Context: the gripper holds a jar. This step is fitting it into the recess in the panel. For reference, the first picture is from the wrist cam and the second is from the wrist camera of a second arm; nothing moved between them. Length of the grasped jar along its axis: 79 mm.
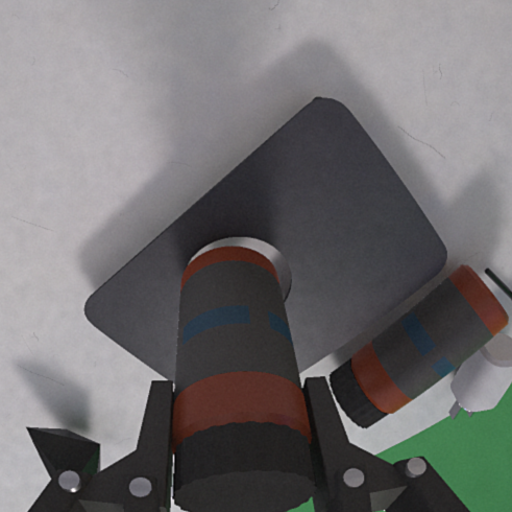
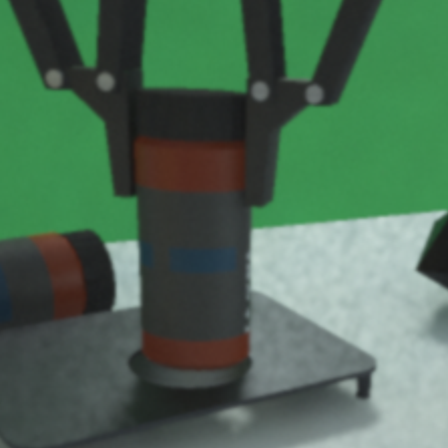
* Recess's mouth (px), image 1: [237, 285]
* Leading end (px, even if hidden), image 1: [229, 282]
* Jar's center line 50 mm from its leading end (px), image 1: [238, 400]
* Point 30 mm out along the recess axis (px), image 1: [242, 340]
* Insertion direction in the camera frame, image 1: [0.01, -0.39, 0.92]
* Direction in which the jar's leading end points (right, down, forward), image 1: [0.00, -0.48, 0.88]
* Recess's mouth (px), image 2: [190, 361]
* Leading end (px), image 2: [196, 356]
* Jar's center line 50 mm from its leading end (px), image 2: [194, 194]
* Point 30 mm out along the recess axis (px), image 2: [187, 271]
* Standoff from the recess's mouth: 3.8 mm
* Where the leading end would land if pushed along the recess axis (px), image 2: [196, 367]
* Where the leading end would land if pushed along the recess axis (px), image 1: [229, 276]
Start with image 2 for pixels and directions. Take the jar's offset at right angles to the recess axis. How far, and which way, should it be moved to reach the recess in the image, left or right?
1.9 mm left
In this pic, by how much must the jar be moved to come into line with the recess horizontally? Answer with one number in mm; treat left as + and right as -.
+1.9 mm
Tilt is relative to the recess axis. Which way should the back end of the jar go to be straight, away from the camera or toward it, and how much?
Toward the camera, 5 degrees.
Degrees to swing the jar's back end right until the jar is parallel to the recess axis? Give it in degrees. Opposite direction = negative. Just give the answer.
-1
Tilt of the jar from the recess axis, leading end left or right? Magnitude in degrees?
Left, 1°
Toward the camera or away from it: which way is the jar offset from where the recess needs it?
Toward
